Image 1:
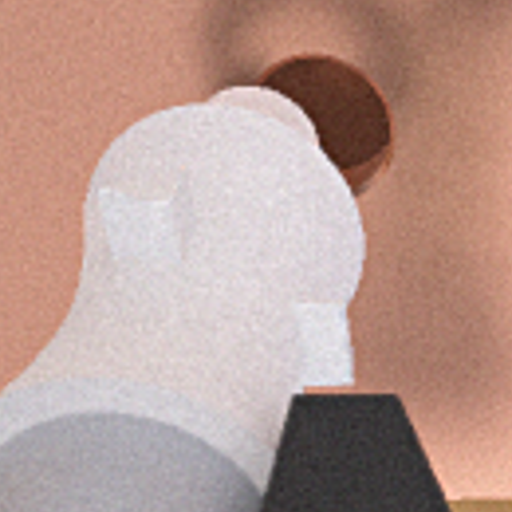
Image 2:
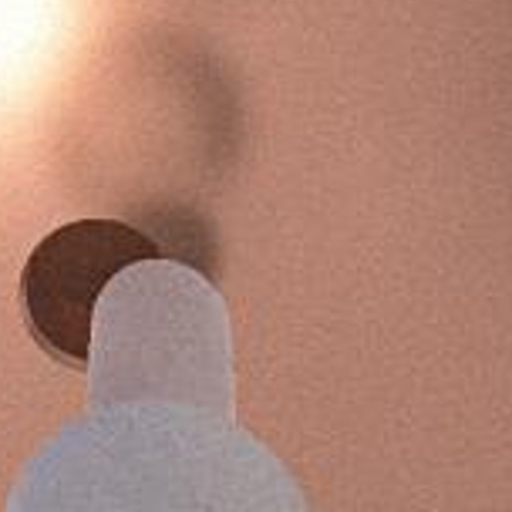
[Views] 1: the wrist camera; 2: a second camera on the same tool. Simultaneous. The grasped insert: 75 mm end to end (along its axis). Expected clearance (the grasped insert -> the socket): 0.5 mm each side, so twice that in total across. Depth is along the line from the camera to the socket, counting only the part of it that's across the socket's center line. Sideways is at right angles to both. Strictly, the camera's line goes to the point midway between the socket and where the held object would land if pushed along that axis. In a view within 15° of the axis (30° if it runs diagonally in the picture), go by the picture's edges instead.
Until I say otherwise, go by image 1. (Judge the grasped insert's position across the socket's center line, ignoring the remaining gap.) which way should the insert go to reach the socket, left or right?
right
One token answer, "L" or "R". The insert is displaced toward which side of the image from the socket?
L
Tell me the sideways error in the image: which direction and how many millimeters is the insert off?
Left, 4.6 mm
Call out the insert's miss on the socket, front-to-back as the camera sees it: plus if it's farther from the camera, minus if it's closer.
+2.9 mm
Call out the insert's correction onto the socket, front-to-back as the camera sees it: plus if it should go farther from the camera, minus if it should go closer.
-2.9 mm
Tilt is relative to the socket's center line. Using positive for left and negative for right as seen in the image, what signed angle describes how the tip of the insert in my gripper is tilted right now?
2°
